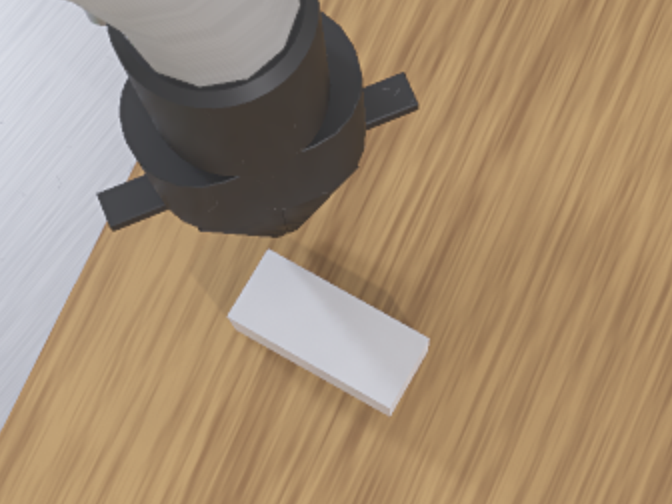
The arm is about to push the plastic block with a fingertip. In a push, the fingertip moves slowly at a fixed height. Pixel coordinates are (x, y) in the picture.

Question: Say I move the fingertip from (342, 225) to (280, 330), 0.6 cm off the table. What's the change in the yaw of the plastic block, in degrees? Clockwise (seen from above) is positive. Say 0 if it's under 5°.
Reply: -44
